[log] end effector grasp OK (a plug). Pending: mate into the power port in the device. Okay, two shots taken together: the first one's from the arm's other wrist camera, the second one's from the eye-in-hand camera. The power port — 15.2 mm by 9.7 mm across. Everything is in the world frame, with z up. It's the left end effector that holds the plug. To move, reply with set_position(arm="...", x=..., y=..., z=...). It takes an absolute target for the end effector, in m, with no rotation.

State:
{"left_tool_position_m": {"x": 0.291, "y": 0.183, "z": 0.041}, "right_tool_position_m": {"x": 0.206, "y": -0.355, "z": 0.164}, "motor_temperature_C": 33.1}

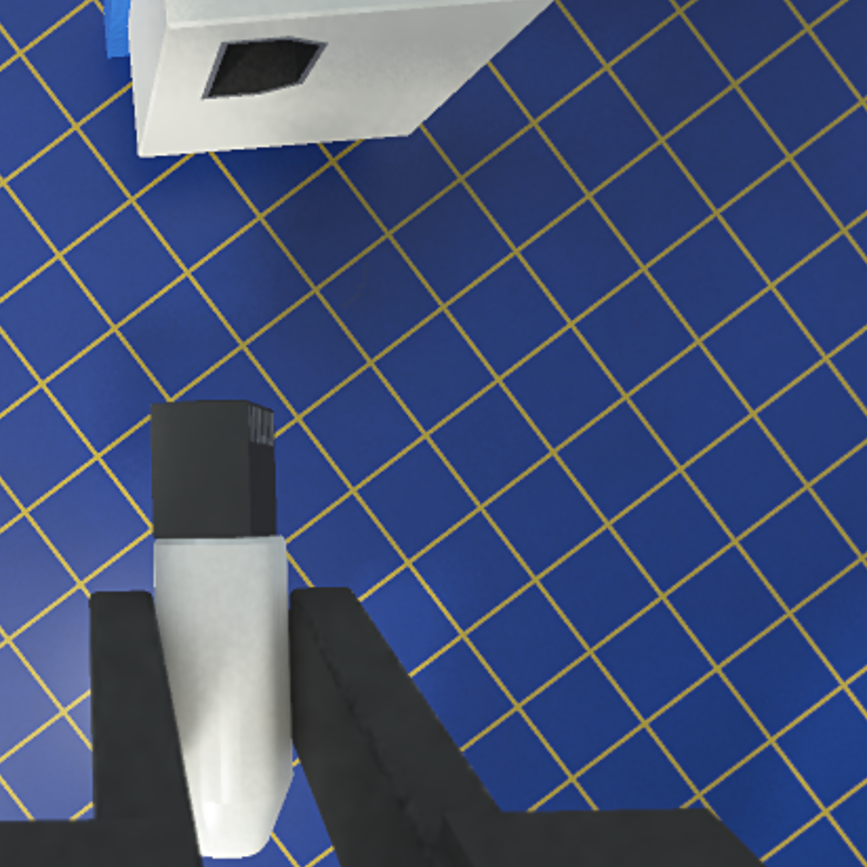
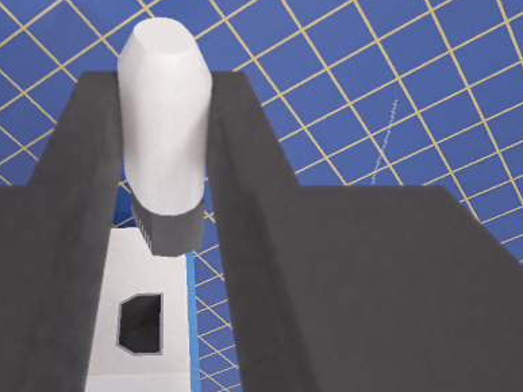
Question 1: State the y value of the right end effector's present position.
-0.355 m
